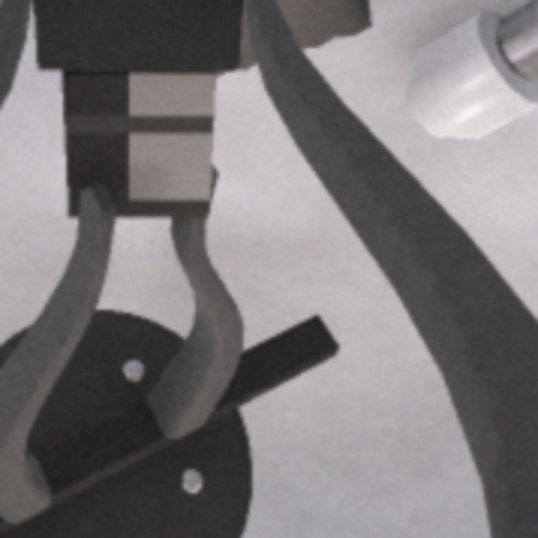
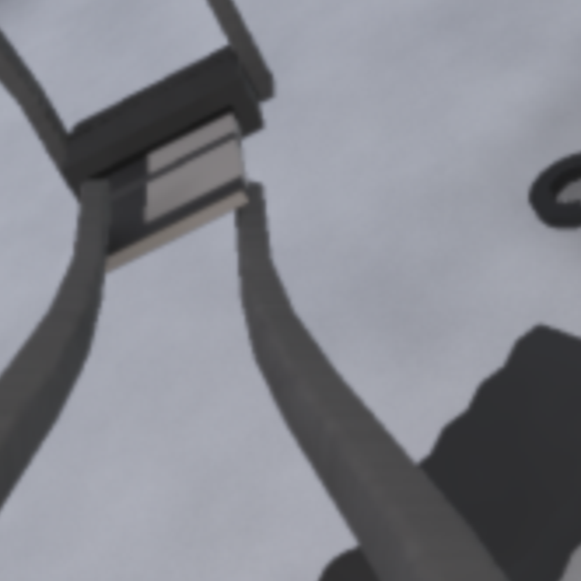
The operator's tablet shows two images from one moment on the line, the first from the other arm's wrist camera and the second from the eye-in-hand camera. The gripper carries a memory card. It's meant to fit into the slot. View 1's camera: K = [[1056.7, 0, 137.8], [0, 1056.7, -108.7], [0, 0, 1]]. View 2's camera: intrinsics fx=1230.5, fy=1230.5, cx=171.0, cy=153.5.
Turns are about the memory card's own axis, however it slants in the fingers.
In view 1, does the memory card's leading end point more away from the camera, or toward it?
Toward
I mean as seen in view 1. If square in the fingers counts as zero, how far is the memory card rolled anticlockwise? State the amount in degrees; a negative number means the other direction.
-29
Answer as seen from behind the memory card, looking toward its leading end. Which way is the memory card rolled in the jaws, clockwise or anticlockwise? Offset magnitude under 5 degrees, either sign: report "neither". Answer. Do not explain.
Anticlockwise
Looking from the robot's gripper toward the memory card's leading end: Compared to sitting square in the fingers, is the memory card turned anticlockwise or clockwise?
Anticlockwise
